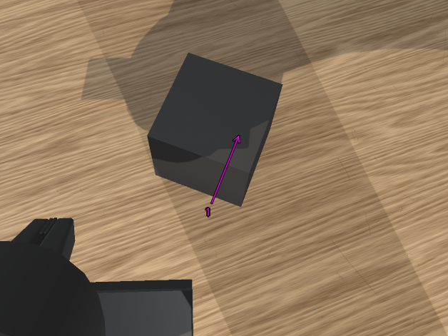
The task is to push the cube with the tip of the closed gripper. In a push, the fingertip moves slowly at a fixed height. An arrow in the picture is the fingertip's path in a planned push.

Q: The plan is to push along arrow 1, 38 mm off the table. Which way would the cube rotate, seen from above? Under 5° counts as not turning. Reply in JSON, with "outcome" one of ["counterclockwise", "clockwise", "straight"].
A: {"outcome": "counterclockwise"}
